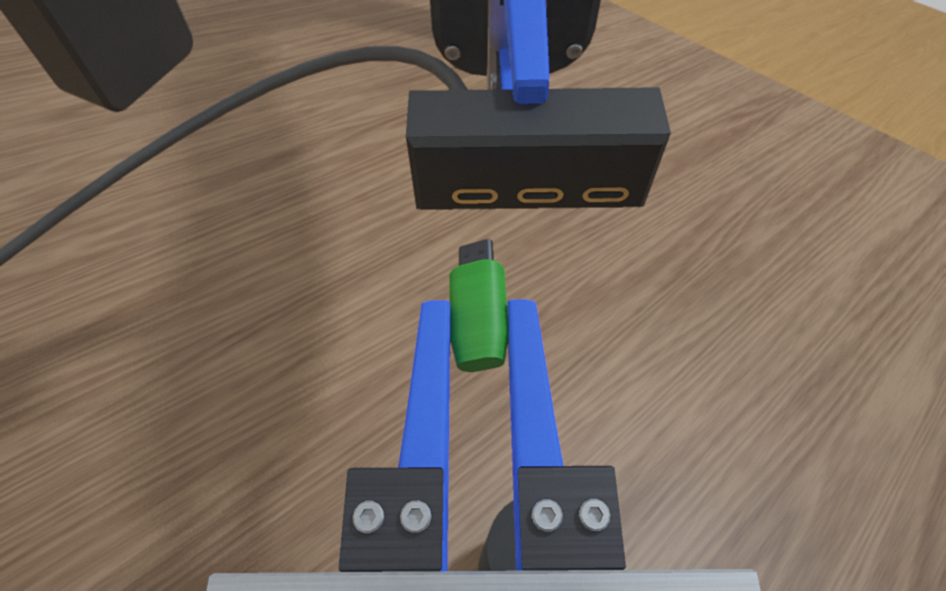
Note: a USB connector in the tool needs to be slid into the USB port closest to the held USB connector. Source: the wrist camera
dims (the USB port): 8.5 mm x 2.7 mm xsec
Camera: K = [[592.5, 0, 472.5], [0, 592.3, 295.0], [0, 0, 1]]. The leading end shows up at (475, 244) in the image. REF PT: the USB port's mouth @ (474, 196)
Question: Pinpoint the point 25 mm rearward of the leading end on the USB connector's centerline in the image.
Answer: (479, 345)
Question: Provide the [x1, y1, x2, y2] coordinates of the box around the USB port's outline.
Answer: [457, 192, 492, 200]
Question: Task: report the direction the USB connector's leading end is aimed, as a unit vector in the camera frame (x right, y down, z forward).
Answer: [-0.03, -0.87, 0.49]
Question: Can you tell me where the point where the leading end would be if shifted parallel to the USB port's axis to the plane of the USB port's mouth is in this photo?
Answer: (475, 200)
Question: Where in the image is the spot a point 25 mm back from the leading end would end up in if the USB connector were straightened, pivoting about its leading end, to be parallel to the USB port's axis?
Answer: (476, 343)
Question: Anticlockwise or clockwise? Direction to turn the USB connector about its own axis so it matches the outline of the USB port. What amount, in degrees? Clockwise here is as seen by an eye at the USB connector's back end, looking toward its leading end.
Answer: clockwise, 23°
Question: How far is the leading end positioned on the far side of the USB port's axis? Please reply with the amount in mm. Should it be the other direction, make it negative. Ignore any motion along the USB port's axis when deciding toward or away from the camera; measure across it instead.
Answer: 1.5
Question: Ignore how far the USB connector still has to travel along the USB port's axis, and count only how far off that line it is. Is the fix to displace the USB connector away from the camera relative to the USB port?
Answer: No
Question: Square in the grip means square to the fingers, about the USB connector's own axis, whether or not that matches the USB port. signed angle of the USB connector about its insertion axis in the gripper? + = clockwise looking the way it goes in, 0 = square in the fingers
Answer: -23°
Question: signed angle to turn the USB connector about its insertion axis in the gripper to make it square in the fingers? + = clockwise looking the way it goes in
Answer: +23°
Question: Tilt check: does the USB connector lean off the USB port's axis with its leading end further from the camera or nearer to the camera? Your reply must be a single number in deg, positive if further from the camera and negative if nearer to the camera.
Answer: -2
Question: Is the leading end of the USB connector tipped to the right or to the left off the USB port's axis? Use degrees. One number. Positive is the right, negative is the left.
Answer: -2
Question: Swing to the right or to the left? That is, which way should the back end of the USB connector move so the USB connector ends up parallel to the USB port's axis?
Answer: left
